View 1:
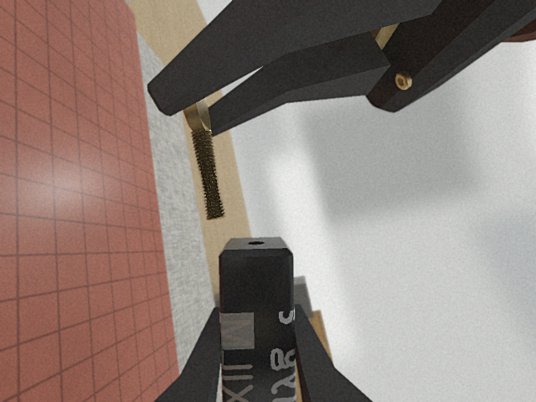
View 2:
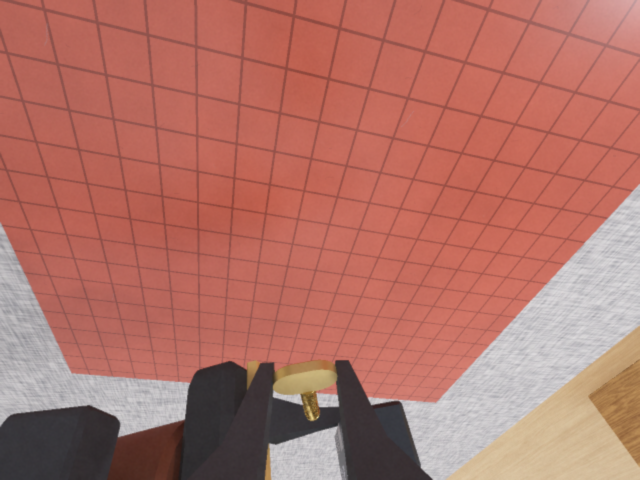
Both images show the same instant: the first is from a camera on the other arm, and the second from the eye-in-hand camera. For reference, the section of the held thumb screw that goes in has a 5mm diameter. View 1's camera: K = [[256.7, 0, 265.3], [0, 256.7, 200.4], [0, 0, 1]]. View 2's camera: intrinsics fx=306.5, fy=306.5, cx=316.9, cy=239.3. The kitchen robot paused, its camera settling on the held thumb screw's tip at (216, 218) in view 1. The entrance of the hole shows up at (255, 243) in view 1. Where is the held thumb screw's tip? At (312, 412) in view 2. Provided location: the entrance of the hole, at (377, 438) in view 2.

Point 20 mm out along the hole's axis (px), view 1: (254, 182)
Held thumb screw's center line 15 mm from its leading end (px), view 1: (205, 156)
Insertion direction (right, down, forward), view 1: [0.02, 1.00, 0.03]
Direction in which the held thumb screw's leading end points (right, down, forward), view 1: [0.16, 0.98, 0.09]
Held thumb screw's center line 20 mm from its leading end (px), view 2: (307, 387)
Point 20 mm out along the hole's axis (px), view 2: (387, 427)
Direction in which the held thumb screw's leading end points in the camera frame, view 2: [0.07, 0.75, 0.66]
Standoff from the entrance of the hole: 1.05 cm
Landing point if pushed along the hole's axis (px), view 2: (312, 419)
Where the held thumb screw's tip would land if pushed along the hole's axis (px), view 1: (217, 261)

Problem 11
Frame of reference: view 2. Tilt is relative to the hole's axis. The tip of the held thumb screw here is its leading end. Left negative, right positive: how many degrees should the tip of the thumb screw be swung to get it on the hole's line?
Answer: -4°

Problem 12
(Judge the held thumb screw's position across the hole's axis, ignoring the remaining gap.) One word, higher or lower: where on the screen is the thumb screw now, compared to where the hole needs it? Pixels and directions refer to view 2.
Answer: higher

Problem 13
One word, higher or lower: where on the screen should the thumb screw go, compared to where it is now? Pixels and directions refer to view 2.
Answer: lower

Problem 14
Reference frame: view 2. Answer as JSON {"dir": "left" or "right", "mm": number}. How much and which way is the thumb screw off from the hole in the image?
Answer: {"dir": "left", "mm": 23.0}

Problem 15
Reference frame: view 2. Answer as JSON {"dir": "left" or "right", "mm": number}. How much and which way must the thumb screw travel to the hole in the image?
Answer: {"dir": "right", "mm": 23.0}

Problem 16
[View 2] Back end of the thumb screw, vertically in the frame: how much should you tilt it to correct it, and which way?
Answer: 7°, down

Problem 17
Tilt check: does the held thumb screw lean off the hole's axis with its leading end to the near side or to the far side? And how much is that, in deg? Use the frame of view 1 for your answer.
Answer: 3 deg to the far side

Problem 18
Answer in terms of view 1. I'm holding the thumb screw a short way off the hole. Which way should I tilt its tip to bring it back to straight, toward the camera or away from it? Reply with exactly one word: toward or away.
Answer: toward
